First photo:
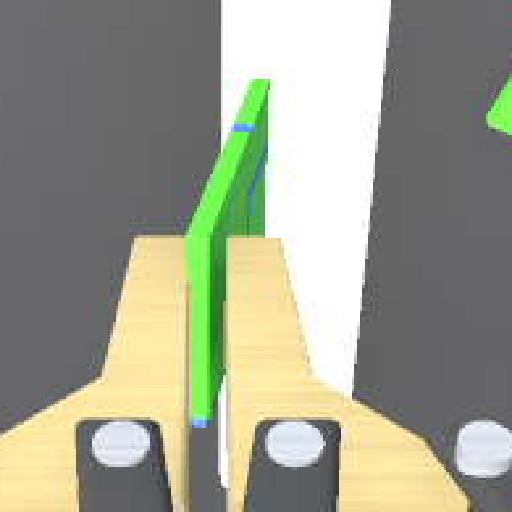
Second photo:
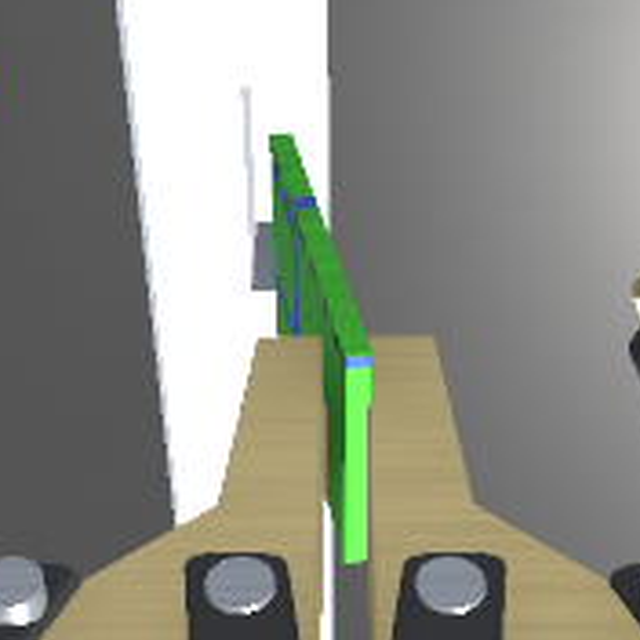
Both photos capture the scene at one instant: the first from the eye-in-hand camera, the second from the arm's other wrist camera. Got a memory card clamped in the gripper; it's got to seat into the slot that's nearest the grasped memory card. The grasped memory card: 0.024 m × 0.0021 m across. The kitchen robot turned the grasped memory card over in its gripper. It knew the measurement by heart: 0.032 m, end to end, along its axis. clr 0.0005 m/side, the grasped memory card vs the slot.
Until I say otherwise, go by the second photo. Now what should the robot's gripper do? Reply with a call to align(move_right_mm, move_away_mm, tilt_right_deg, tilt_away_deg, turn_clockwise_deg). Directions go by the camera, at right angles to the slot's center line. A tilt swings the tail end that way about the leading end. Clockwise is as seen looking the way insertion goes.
align(-2.5, 0.2, -13, 1, 0)
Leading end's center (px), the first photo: (258, 168)
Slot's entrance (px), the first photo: (277, 135)
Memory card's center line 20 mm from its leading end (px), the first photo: (223, 267)
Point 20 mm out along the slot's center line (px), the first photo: (285, 229)
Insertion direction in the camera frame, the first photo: [0.00, -0.61, 0.79]
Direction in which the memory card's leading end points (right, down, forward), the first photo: [0.22, -0.59, 0.78]
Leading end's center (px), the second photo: (283, 237)
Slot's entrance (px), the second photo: (260, 193)
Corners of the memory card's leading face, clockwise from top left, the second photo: (268, 133), (291, 130), (296, 330), (276, 333)
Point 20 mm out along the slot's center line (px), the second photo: (251, 317)
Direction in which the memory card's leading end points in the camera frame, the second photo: [-0.22, -0.66, 0.72]
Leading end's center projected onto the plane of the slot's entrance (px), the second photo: (286, 193)
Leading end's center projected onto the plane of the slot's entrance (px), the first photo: (256, 135)
